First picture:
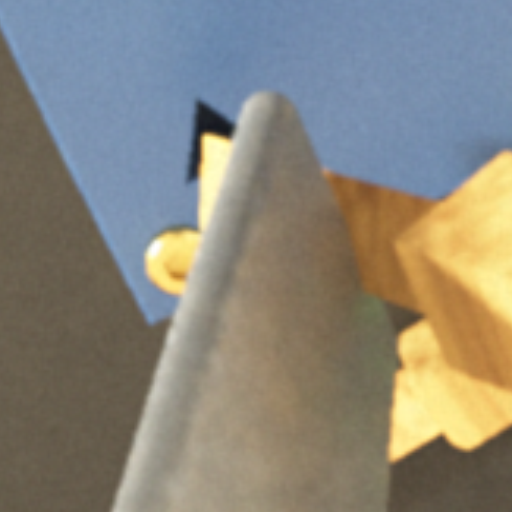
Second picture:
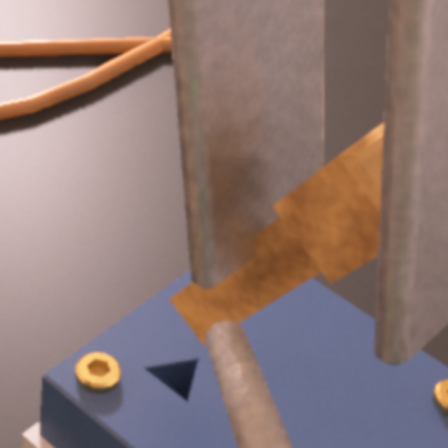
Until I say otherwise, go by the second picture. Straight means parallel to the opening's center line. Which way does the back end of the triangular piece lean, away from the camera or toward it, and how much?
Toward the camera, 17 degrees.
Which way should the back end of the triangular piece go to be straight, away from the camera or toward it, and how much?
Away from the camera, 17 degrees.
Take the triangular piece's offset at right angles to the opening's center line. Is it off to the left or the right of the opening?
right
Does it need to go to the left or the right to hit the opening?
left
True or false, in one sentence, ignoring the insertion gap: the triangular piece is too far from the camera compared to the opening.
True, it is too far from the camera.
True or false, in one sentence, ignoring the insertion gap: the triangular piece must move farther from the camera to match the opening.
False, it must not move farther from the camera.
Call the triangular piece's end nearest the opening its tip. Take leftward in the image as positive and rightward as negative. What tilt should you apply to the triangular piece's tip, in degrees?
-23°
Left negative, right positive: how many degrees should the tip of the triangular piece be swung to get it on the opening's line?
23°
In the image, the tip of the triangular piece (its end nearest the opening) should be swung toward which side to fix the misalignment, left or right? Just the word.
right
